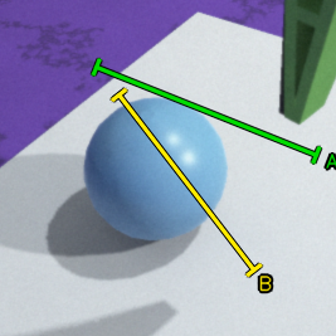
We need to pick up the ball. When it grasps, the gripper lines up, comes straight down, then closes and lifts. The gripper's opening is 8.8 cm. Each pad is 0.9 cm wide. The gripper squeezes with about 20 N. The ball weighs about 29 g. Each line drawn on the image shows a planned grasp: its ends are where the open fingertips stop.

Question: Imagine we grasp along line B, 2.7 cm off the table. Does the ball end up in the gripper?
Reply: Yes
